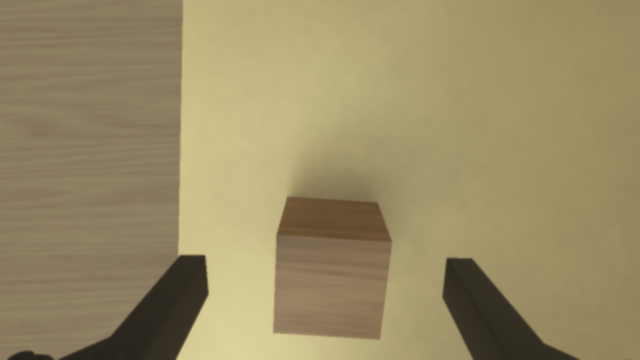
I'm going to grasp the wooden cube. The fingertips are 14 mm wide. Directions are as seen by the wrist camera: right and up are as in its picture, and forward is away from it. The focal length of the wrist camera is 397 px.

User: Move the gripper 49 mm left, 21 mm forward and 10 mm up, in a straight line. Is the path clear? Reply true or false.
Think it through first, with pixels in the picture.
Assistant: Path of the gripper's tip: (325, 276) to (187, 235)
Height above the table: 52 mm to 30 mm
After 34 mm, a finger hits the wooden cube at (340, 268).
Answer: false

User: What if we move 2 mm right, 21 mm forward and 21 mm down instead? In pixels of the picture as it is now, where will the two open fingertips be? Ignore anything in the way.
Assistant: (230, 320) and (431, 323)

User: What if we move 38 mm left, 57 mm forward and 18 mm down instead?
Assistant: (159, 284) and (320, 286)

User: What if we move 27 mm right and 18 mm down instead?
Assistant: (297, 333) and (534, 337)

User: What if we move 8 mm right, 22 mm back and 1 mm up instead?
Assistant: (214, 294) and (504, 298)

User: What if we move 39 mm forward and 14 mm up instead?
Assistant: (234, 218) and (413, 220)

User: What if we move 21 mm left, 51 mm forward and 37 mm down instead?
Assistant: (191, 333) and (357, 335)

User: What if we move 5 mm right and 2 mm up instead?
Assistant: (224, 267) and (461, 270)

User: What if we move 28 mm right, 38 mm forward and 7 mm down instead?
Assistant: (305, 269) and (485, 271)
